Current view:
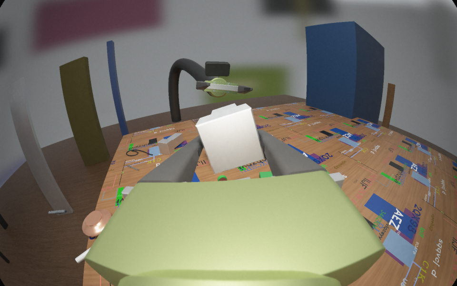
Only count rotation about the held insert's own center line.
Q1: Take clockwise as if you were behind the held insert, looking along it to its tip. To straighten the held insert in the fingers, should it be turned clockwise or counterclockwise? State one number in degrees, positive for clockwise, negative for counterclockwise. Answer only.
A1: 12
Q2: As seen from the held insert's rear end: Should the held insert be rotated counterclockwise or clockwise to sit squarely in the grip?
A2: clockwise
